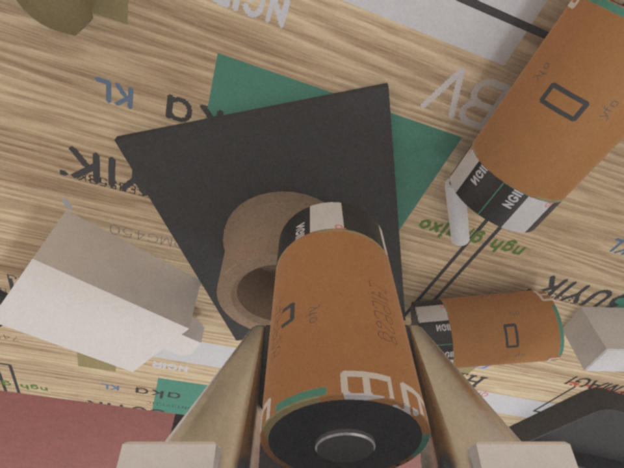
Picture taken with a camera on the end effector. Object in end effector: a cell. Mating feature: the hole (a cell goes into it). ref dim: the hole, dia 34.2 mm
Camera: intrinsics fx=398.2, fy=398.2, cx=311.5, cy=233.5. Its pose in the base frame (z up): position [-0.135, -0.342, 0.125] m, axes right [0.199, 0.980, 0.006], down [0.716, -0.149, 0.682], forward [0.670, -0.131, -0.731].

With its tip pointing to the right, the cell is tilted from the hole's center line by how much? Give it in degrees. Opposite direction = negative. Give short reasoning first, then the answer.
Tip at [331, 245]
50 mm back along its center line: [341, 390]
If it were straight, that would be at [340, 402]
The difference has a component of 0.5 px to the left
At about 4.54 px/mm, that's 0.5 / 4.54 = 0.1 mm
Its tail end leans asin(0.1 / 50) = 0° that way
Answer: 0
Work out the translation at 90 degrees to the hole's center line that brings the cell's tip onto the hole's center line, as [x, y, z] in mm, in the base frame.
[25.5, -22.4, 0.0]
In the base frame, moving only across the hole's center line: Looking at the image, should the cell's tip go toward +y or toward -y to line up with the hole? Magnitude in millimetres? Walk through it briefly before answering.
Move to the right ≈ -16.4 mm, along [0.22, 0.98, 0.00]
Move further from the camera ≈ 29.7 mm, along [0.98, -0.22, 0.00]
y: -16.4 × 0.98 + 29.7 × -0.22 = -22.6 mm
Answer: -y, 22.6 mm
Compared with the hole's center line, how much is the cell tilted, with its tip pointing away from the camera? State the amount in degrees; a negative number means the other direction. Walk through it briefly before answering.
If it were straight, the cell would be seen about 45° from end-on
It's seen about 39° from end-on
Its tail end leans 45 - 39 = 6° nearer to the camera, so its tip points further from the camera
Answer: 6
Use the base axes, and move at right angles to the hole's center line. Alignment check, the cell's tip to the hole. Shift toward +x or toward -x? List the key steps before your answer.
Move to the right ≈ -16.4 mm, along [0.22, 0.98, 0.00]
Move further from the camera ≈ 29.7 mm, along [0.98, -0.22, 0.00]
x: -16.4 × 0.22 + 29.7 × 0.98 = 25.5 mm
Answer: +x
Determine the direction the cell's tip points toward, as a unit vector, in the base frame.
[0.10, -0.02, -0.99]
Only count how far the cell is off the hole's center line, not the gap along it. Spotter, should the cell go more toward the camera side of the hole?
No
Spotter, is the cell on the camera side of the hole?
Yes
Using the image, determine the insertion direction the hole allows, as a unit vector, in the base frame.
[0.00, 0.00, -1.00]
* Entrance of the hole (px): [282, 299]
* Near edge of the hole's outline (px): [280, 268]
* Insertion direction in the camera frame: [-0.01, -0.68, 0.73]
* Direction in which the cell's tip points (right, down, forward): [-0.01, -0.60, 0.80]
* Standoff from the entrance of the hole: 1.7 mm
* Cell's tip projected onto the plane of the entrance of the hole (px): [330, 241]
